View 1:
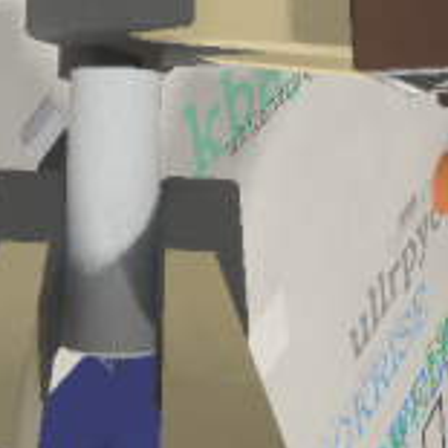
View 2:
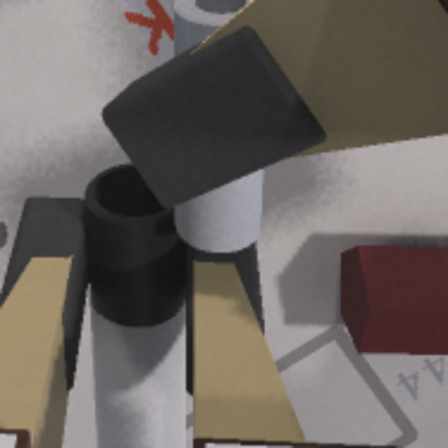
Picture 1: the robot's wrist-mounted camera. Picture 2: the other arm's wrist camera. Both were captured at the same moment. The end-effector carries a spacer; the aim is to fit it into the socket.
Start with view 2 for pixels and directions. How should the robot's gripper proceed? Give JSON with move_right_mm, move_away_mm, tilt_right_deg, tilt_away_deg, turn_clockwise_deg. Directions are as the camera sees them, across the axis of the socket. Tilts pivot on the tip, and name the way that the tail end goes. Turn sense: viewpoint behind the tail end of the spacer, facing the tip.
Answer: {"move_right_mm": -9.7, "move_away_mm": 6.4, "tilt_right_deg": 0, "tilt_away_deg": 0, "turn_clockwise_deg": 0}

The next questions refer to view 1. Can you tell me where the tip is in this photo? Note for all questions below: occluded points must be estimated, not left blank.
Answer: [116, 72]

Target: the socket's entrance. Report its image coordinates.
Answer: [110, 81]

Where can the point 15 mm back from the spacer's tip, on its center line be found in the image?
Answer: [111, 217]

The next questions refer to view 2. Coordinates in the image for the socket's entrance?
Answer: [135, 190]

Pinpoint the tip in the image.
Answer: [218, 224]

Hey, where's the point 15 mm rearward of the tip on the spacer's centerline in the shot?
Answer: [219, 111]

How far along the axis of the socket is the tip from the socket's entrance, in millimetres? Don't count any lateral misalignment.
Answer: 0.2 mm

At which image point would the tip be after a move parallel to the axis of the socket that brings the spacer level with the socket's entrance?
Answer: [218, 225]

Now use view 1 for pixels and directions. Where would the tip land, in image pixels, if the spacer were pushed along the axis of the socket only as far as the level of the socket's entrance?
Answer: [116, 70]

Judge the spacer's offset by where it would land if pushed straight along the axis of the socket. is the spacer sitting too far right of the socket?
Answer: yes

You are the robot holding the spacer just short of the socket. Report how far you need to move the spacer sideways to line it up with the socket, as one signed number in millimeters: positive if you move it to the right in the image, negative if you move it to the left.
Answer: -0.6 mm

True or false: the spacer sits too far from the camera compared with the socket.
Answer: False

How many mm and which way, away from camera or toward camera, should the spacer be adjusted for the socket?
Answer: 11.6 mm away from the camera.
